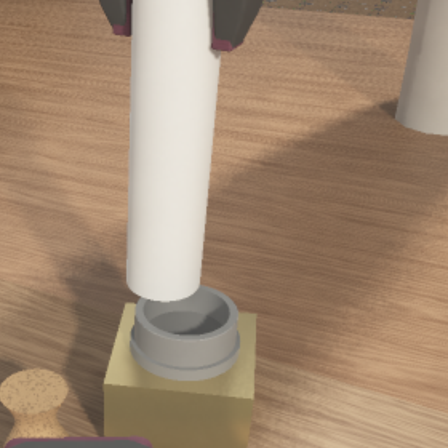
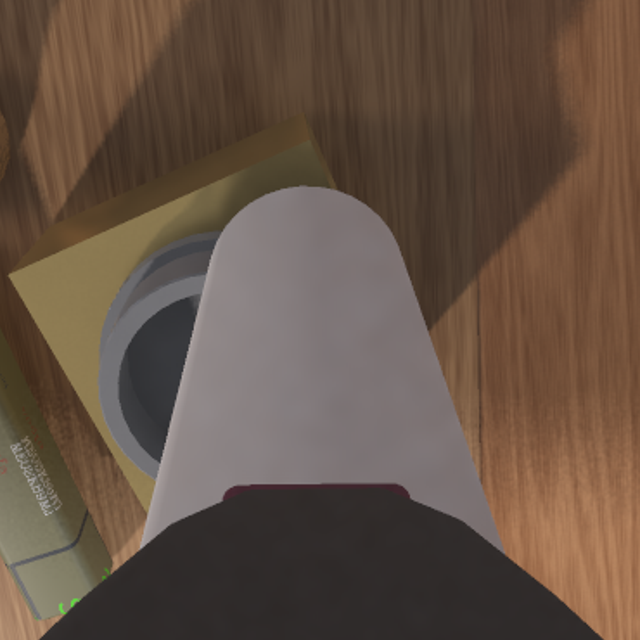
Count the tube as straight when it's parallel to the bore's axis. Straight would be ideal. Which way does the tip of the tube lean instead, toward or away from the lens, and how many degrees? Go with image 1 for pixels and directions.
Away from the lens, 2°

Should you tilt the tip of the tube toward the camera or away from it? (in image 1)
toward

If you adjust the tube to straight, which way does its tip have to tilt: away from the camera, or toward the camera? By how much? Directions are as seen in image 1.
Toward the camera, 2 degrees

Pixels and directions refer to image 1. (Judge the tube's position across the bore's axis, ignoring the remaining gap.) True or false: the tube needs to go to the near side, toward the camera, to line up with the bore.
True

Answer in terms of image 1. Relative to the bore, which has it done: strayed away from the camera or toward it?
away

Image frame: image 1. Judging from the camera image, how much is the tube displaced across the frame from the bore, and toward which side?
11.0 mm toward the left

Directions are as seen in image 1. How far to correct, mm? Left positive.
-11.0 mm
